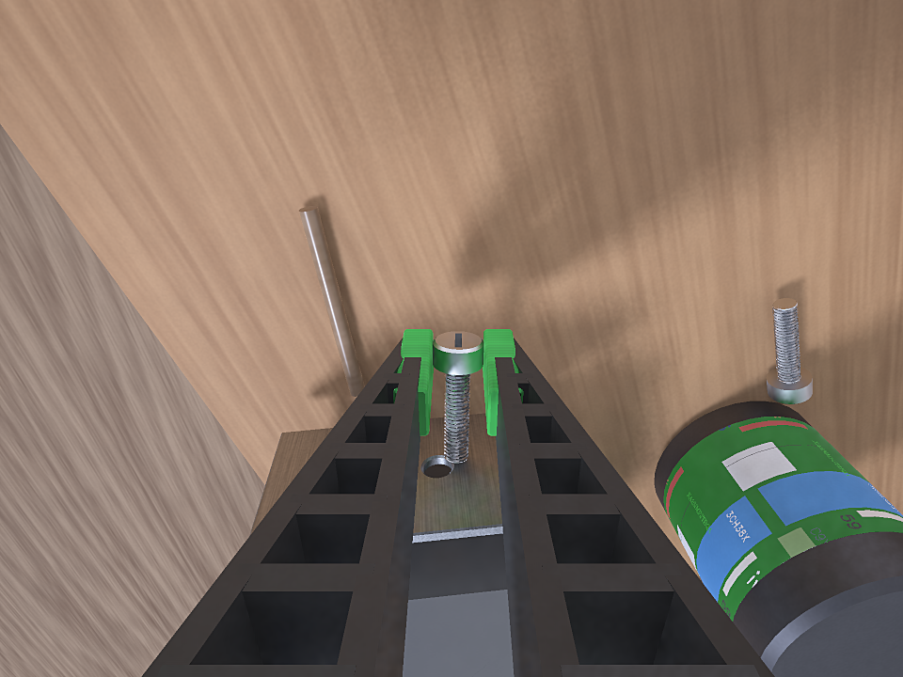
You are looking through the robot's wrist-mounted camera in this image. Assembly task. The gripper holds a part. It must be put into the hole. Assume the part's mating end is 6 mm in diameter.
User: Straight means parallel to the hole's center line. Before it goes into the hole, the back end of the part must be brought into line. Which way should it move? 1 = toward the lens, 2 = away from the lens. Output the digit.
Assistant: 1
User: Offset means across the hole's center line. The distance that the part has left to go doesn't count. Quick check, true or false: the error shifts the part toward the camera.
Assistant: False
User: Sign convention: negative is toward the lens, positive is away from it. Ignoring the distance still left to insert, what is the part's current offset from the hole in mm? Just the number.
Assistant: 2.1
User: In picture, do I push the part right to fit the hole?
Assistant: No
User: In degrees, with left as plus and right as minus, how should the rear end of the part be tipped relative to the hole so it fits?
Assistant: +5°
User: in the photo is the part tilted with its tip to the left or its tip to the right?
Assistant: left
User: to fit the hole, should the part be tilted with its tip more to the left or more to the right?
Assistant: right
